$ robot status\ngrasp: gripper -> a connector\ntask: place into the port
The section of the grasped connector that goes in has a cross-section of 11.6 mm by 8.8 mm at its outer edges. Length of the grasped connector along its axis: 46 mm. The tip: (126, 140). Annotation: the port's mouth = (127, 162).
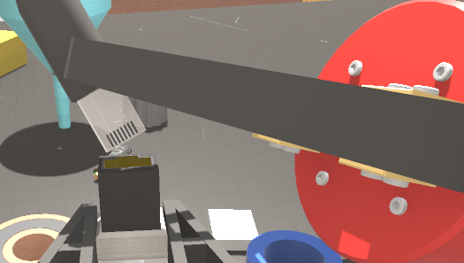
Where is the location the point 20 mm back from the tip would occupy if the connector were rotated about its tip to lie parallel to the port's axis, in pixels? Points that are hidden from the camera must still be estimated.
(122, 61)

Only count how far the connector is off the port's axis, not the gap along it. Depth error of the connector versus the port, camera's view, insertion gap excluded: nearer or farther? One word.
farther

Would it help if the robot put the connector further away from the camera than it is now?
No

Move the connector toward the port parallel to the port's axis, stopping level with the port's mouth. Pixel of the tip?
(127, 160)

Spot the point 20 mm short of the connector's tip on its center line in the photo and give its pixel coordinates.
(87, 72)

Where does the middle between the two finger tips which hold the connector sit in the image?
(62, 57)

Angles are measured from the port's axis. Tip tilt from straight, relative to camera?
10° toward the camera.

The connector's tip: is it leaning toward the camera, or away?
toward

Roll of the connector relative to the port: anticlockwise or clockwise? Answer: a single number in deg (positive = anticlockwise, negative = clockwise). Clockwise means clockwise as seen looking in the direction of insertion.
+3

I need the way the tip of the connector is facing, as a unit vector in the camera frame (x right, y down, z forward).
[0.50, 0.86, 0.14]
